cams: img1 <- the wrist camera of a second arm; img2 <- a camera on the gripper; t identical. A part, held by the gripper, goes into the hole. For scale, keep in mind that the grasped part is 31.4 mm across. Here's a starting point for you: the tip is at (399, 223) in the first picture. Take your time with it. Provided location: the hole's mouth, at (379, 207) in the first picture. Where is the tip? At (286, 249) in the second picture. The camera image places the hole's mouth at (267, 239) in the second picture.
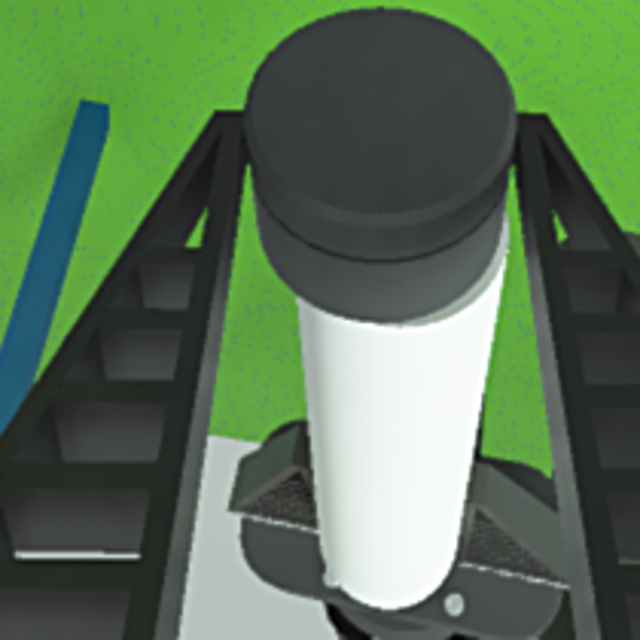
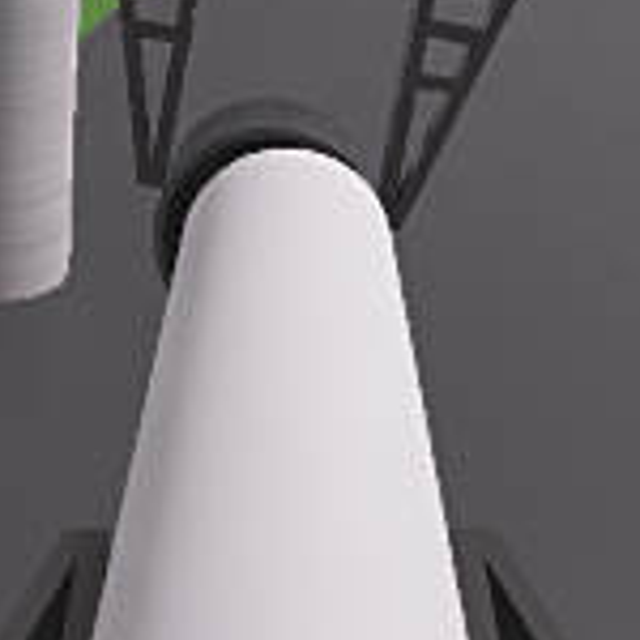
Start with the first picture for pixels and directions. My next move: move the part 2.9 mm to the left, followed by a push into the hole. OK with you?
Yes. It's already straight, so go ahead.
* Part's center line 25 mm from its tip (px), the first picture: (396, 305)
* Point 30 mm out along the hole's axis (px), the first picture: (379, 312)
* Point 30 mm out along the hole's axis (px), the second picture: (266, 304)
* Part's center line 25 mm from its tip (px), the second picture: (285, 309)
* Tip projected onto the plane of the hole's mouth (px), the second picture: (286, 242)
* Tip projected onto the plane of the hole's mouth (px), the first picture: (400, 208)

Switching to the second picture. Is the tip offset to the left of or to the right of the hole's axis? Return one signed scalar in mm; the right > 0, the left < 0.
2.9
